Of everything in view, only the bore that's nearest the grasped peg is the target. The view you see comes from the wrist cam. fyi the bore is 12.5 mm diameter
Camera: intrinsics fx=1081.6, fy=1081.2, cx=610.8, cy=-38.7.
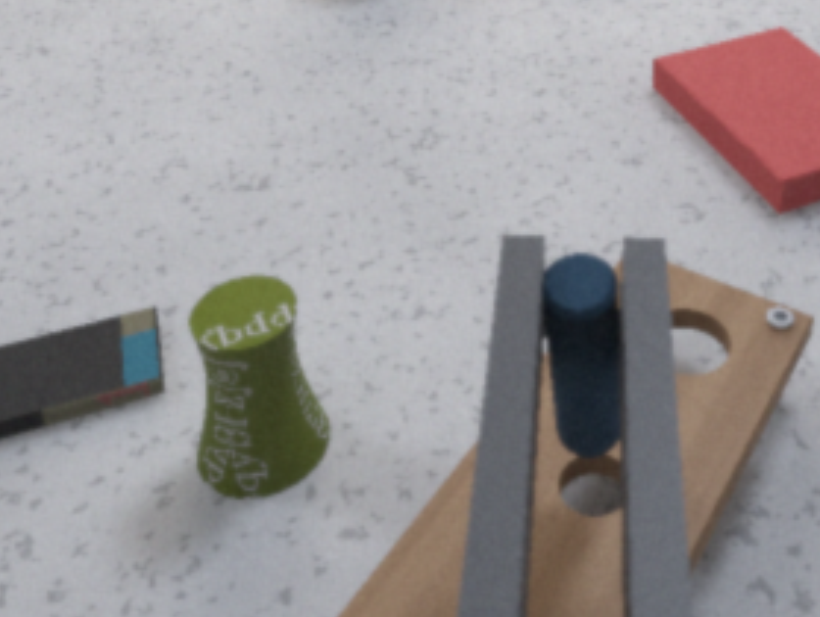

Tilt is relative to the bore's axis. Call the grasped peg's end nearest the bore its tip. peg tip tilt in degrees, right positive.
3
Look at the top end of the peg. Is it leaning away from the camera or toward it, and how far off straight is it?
Toward the camera, 13 degrees
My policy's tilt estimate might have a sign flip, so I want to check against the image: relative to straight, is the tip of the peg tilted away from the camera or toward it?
The tip is tilted away from the camera.
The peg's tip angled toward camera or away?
away
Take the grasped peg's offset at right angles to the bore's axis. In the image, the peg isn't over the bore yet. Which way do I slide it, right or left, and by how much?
Right, 1 mm
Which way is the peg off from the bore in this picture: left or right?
left
